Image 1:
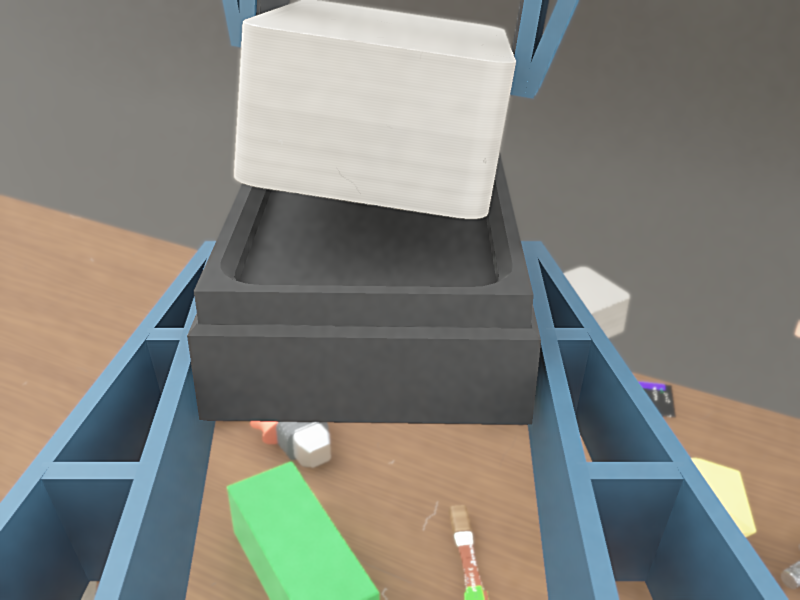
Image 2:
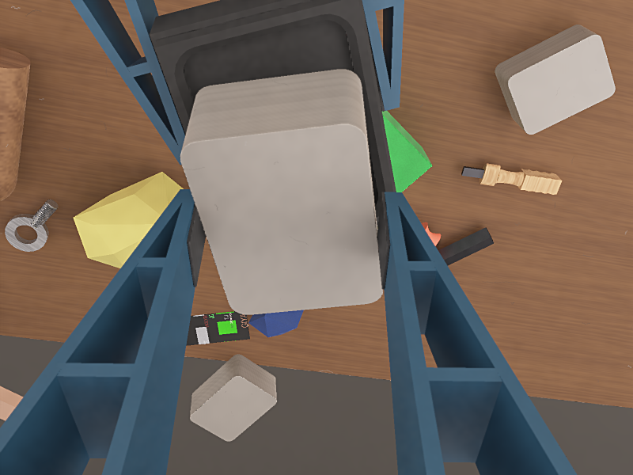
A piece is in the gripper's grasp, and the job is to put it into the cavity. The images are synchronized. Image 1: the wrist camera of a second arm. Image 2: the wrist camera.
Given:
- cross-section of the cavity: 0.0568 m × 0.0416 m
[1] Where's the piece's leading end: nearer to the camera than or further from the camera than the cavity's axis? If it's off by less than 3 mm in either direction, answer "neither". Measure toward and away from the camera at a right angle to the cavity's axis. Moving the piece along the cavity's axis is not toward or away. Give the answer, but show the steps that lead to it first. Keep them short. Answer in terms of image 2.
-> Image 2: leading end at [293, 171], cavity at [288, 142]
Image 1: leading end at [376, 159], cavity at [372, 202]
Let g be the gap along the axis, d the offset away from image 2's camera, and s the offset to the right in image 2
s ≈ 0.2 mm
In image 2 it looks 7.6 mm out along the axis: 0.43 g + 0.9 d = 7.6
In image 1 it looks 7.6 mm out along the axis: 0.91 g + 0.4 d + 0.07 s = 7.6
Solving: g = 5.9 mm, d = 5.6 mm
Answer: further

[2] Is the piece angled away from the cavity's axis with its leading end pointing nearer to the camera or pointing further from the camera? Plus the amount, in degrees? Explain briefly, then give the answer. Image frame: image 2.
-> Leading end at [293, 171]
20 mm back along its center line: [290, 221]
If it were straight, that would be at [298, 211]
The difference has a component of 10.0 px further from the camera
At about 3.57 px/mm, that's 10.0 / 3.57 = 2.8 mm
Its tail end leans asin(2.8 / 20) = 8° that way, so its leading end points nearer to the camera
Answer: 8° nearer

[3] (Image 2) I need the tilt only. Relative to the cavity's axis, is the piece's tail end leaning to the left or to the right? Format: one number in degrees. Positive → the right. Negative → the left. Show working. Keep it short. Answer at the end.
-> Leading end at [293, 171]
20 mm back along its center line: [290, 221]
If it were straight, that would be at [298, 211]
The difference has a component of 9.5 px to the left
At about 4.2 px/mm, that's 9.5 / 4.2 = 2.3 mm
Its tail end leans asin(2.3 / 20) = 7° that way, so its leading end points to the right
Answer: -7

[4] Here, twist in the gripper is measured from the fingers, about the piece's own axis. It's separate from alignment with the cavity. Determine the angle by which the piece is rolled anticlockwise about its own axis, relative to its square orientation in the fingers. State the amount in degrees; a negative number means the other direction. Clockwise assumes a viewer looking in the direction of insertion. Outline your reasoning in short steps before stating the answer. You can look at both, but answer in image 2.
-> Across its leading end, its midline runs from [218, 180] to [370, 163]
Square in the fingers, that would run from [216, 170] to [370, 172]
So it's rolled about 9° anticlockwise
Answer: 9

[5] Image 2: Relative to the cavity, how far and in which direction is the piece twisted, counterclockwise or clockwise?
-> It's twisted 4° clockwise.

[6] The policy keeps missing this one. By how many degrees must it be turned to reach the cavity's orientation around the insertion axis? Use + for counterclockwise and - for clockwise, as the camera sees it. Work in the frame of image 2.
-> 4°

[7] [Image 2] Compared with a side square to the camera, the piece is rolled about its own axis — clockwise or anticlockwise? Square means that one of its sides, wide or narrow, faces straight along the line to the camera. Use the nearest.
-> anticlockwise

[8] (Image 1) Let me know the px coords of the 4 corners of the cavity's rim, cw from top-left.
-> [278, 145], [478, 147], [502, 281], [227, 277]

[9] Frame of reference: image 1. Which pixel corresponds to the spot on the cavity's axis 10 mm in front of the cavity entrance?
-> [372, 149]

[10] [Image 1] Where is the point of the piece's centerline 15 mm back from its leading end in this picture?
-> [386, 76]

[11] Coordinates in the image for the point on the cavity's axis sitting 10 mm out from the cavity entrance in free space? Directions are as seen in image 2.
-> [290, 160]

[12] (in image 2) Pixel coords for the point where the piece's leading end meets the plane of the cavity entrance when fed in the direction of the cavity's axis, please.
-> [291, 161]

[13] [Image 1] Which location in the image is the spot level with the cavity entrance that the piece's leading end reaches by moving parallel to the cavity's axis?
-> [376, 189]
